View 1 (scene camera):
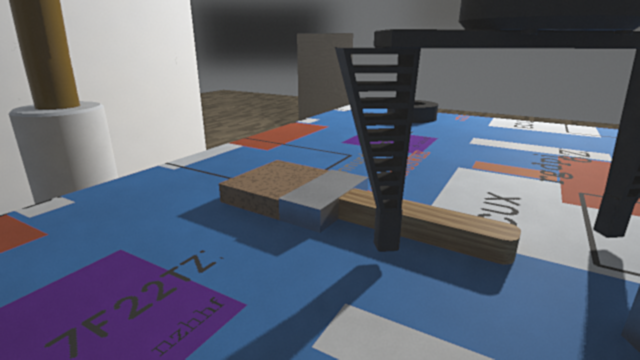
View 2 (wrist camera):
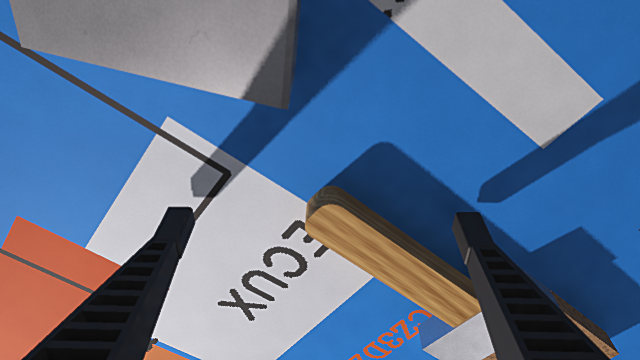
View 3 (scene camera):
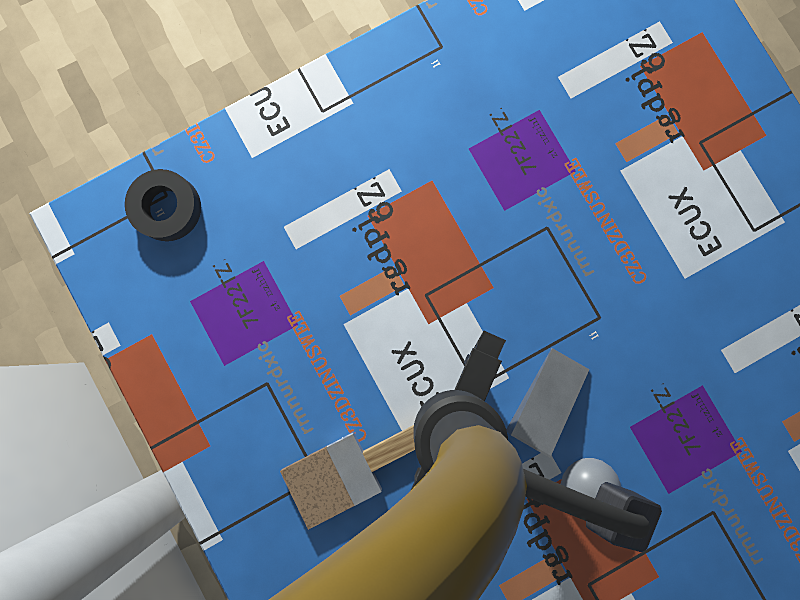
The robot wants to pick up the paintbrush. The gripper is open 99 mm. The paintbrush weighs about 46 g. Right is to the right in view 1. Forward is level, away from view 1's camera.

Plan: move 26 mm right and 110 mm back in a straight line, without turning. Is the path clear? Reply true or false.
false
